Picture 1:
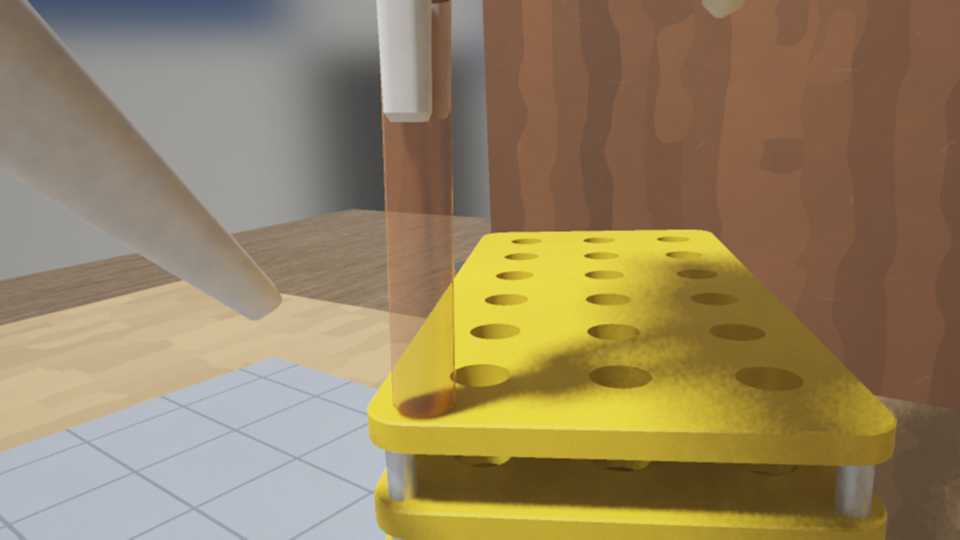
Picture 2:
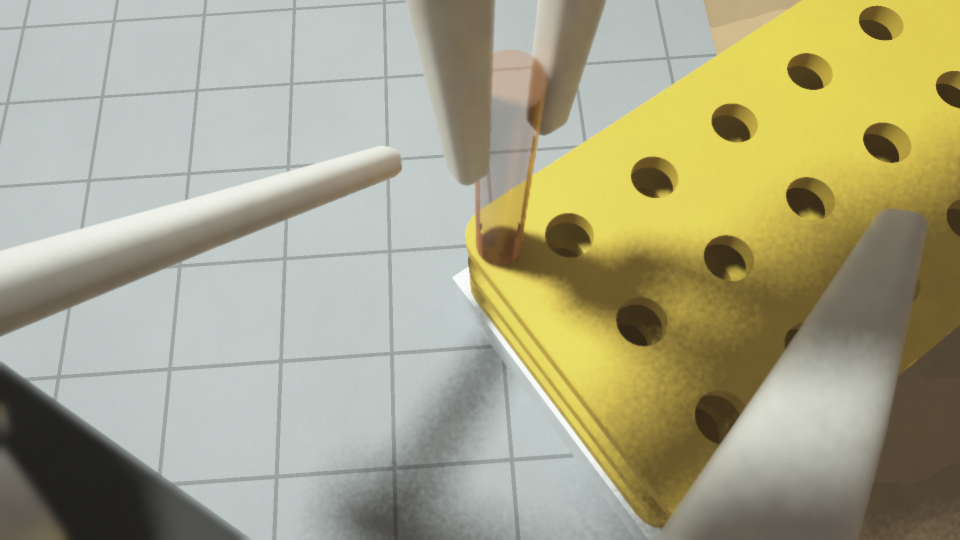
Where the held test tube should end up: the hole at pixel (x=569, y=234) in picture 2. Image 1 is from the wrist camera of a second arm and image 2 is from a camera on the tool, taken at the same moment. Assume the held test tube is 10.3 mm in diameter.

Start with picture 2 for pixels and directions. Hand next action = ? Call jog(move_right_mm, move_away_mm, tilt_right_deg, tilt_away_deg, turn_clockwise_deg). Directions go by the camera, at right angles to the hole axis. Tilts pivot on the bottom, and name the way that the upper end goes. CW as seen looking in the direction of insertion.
jog(15.5, 4.9, -1, 2, 0)
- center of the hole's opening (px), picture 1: [479, 374]
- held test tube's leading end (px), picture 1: [424, 405]
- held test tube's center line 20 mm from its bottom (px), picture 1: [421, 287]
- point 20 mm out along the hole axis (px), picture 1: [475, 267]
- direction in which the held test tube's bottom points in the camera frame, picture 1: [0.00, 0.97, 0.23]
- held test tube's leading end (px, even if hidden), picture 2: [498, 245]
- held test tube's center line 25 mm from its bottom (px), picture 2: [501, 197]
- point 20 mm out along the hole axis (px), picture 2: [579, 193]
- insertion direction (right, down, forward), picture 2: [0.02, 0.36, 0.93]
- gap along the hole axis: 0.03 cm
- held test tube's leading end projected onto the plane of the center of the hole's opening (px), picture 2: [498, 245]
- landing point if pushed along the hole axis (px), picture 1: [424, 407]
